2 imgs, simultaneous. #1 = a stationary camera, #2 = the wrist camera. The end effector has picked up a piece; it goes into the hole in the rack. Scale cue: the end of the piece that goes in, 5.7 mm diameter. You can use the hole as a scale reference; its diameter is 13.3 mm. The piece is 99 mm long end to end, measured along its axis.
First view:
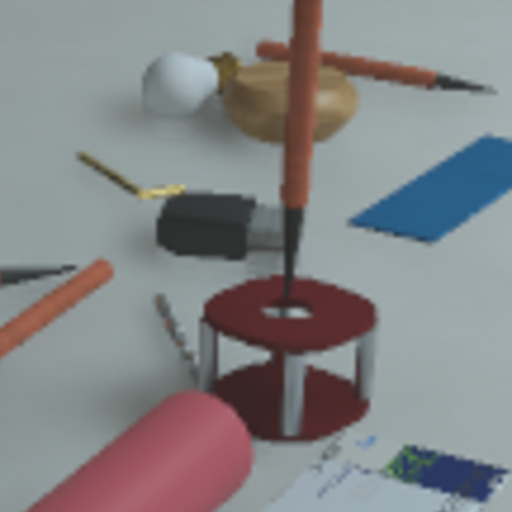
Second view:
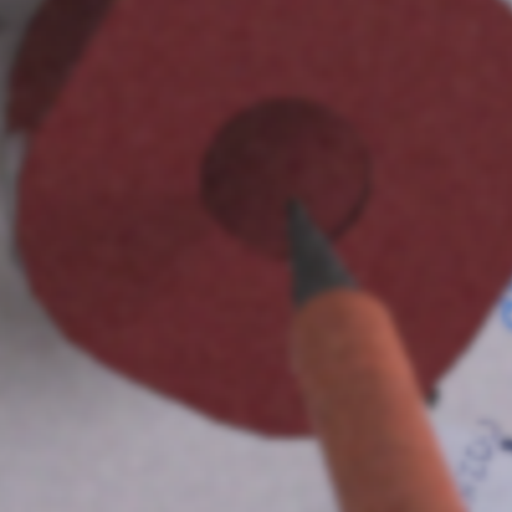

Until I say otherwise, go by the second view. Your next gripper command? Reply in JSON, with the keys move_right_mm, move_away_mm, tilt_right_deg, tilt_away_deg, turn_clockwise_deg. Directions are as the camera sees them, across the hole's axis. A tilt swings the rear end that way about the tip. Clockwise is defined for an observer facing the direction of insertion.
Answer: {"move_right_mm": 0.2, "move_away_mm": -0.8, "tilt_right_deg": 0, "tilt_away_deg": 0, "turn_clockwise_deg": 0}
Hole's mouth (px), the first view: [286, 307]
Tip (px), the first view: [287, 297]
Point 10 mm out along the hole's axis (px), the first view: [289, 270]
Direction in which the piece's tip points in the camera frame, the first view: [-0.02, 0.87, 0.49]
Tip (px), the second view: [292, 204]
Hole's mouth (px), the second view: [286, 179]
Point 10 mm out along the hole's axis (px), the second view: [303, 227]
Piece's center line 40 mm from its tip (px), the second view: [374, 435]
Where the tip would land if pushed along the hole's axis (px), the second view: [287, 189]
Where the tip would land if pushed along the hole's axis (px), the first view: [286, 308]

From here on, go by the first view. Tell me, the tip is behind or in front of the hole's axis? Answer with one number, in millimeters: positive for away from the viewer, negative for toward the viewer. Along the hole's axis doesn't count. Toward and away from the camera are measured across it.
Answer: -0.8

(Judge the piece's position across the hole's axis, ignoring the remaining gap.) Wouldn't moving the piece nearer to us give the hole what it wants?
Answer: No
